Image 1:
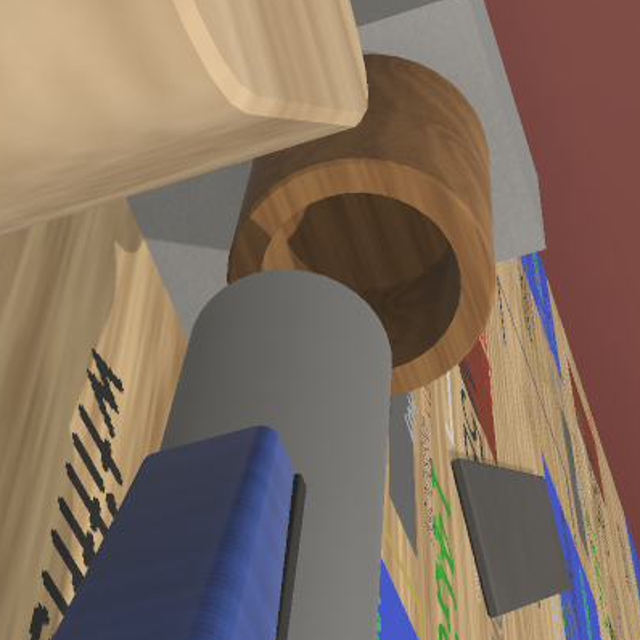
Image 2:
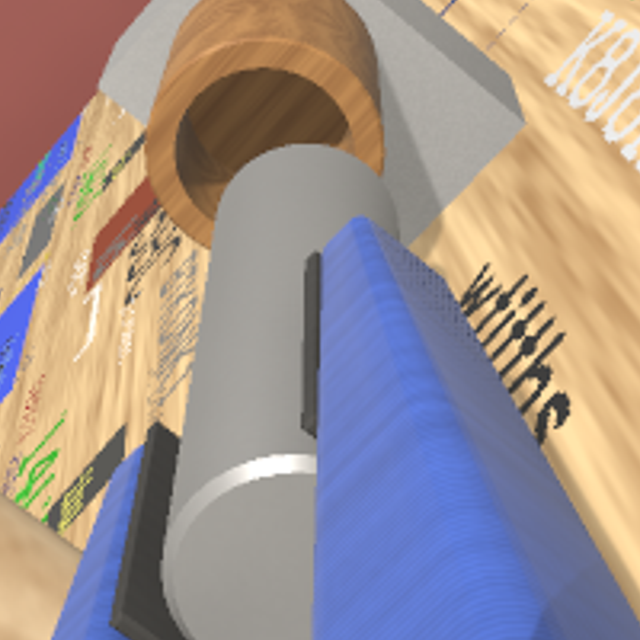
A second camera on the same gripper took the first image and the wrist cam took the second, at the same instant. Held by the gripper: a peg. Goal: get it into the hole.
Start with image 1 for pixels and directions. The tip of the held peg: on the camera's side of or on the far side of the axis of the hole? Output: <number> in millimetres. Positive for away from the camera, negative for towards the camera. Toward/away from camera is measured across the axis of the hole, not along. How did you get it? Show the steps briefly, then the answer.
Image 1: tip at (290, 356), hole at (360, 285)
Image 2: tip at (306, 227), hole at (264, 154)
Let g be the gap along the axis, d the offset away from image 1's camera, and s the offset to the right in image 1
s ≈ -5.8 mm
In image 1 it looks 7.3 mm out along the axis: 0.45 g + 0.89 d + 0.03 s = 7.3
In image 2 it looks 7.2 mm out along the axis: 0.34 g - 0.47 d - 0.82 s = 7.2
Solving: g = 11.1 mm, d = 2.8 mm
Final answer: 2.8

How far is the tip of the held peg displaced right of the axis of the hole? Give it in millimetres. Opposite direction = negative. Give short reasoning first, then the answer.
Tip at (290, 356), hole at (360, 285)
Gap along the axis ≈ 11.2 mm
Pushed straight in, it lands at (299, 302)
Its miss has a component of 58.2 px left
Scale that way ≈ 9.98 px/mm
Offset = 58.2 / 9.98 = 5.8 mm
Final answer: -5.8

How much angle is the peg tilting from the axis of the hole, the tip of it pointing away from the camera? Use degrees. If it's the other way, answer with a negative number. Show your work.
Tip at (290, 356)
10 mm back along its center line: (281, 411)
If it were straight, that would be at (281, 410)
The difference has a component of 0.7 px away from the camera
At about 9.5 px/mm, that's 0.7 / 9.5 = 0.1 mm
Its tail end leans asin(0.1 / 10) = 1° that way, so its tip points towards the camera
Final answer: -1
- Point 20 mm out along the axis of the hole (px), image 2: (256, 220)
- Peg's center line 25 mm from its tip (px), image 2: (304, 327)
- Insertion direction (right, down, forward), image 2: [0.06, -0.36, 0.93]
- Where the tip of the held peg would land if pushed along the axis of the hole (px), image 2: (308, 190)

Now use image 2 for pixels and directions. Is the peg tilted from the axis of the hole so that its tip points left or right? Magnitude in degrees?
0 degrees
